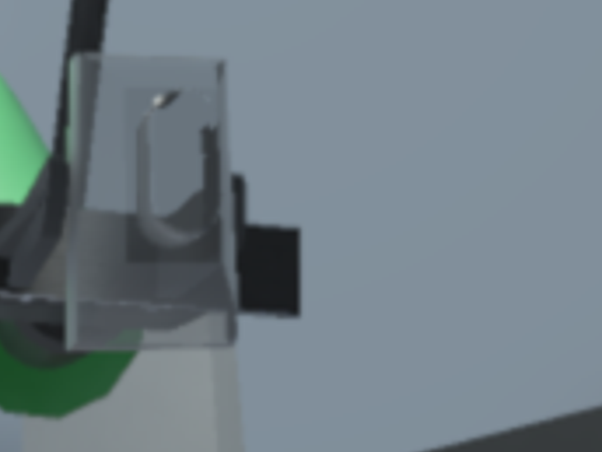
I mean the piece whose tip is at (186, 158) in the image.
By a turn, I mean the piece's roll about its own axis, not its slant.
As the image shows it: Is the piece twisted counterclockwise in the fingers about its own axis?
Yes
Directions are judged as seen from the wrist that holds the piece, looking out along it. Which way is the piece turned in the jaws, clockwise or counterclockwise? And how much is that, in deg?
5 deg clockwise
